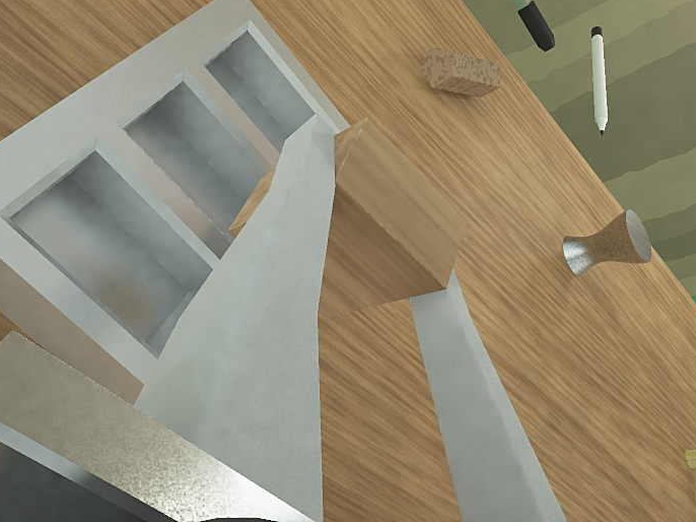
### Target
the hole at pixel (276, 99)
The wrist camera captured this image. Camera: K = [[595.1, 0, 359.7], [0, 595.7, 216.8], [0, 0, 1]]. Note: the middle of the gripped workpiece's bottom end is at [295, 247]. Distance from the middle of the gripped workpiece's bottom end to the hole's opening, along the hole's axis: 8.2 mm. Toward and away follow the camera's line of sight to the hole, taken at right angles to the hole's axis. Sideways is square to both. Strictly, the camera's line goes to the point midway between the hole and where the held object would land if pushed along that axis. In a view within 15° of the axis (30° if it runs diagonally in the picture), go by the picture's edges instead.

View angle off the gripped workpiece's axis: 39°
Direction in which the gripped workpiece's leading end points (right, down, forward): [-0.66, 0.26, 0.70]
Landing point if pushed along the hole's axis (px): [276, 256]
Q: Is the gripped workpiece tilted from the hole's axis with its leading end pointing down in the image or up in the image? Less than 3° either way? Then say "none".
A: none
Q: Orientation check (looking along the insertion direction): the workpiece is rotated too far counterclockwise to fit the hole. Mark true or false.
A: True
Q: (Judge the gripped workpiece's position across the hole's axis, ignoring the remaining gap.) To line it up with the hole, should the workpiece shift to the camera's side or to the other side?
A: the other side
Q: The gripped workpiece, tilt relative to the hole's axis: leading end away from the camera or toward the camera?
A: Away
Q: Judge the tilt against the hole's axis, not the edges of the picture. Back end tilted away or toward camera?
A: toward
